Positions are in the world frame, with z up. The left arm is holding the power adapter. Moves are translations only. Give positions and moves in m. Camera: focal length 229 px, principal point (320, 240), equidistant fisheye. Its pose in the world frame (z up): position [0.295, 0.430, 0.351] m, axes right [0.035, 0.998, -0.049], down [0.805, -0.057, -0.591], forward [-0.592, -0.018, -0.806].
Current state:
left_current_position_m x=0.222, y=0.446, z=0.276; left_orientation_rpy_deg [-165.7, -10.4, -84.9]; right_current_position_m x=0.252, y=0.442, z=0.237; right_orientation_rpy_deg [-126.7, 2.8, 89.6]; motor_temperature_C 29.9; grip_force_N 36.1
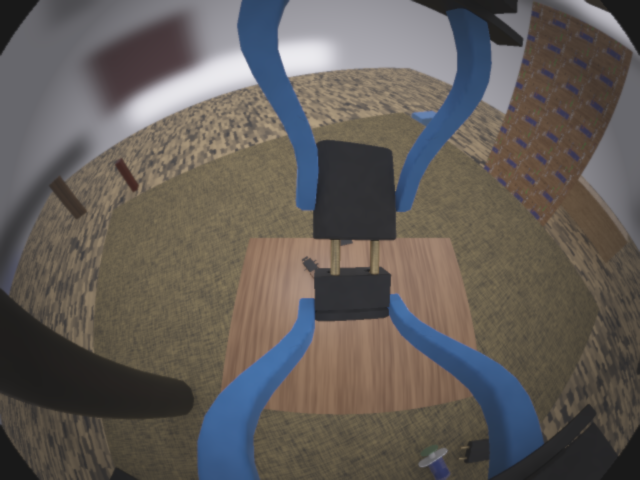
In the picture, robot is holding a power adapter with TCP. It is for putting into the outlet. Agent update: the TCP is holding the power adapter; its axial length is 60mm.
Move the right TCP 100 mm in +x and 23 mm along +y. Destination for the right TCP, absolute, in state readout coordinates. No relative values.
x=0.352, y=0.465, z=0.237
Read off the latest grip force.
36.1 N
